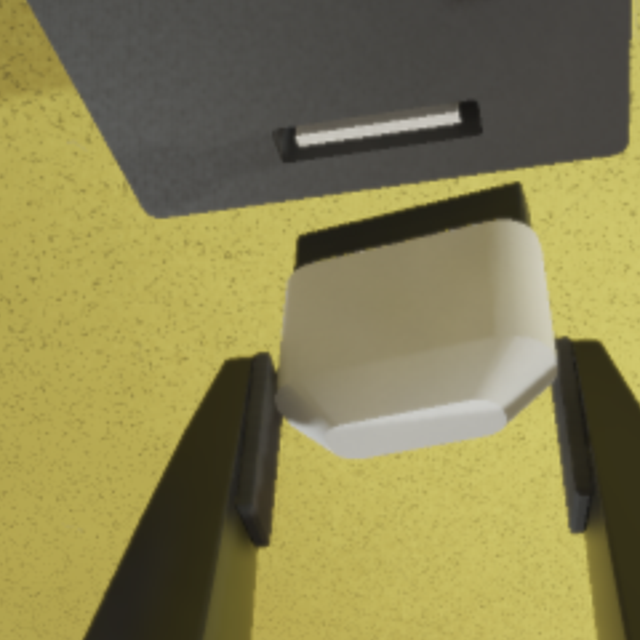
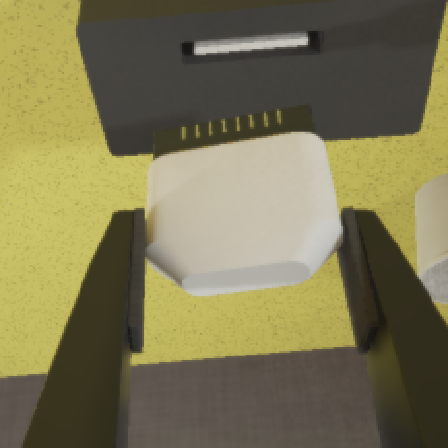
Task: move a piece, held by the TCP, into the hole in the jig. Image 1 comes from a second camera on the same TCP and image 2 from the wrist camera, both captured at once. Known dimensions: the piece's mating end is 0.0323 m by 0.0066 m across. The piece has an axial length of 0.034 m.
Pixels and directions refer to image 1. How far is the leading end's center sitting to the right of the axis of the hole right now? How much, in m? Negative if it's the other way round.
0.0052
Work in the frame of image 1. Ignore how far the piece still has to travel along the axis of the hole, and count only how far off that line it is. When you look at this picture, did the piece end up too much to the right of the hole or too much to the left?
right
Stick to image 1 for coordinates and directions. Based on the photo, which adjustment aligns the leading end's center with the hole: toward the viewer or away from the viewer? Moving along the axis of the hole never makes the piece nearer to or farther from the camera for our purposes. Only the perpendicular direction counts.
Away
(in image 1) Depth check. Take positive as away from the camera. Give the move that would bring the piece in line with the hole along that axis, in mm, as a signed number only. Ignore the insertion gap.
+2.3
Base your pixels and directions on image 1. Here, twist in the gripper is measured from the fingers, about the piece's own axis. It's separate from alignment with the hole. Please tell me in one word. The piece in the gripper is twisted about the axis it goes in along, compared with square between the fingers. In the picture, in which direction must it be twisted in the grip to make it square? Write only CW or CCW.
CW
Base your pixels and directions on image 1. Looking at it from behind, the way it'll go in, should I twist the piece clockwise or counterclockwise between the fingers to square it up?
clockwise
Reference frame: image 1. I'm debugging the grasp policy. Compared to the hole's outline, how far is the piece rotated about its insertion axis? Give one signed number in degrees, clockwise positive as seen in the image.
-8°
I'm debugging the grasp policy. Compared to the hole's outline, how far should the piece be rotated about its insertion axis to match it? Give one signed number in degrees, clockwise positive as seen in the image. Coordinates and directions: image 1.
8°
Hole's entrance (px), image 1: [377, 132]
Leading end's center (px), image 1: [411, 224]
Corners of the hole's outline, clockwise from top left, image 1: [269, 129], [478, 98], [483, 135], [282, 164]
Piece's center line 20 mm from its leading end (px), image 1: [413, 335]
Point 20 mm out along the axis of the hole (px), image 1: [374, 221]
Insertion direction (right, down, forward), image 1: [-0.02, -0.79, 0.62]
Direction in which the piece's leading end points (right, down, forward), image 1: [-0.02, -0.79, 0.62]
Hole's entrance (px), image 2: [251, 48]
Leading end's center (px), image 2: [233, 127]
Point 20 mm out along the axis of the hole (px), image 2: [259, 111]
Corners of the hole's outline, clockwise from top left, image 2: [178, 42], [324, 30], [322, 53], [182, 65]
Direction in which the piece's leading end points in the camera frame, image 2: [0.00, -0.69, 0.73]
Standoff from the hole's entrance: 0.0228 m
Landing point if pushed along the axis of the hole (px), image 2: [227, 54]
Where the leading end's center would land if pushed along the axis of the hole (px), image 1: [410, 121]
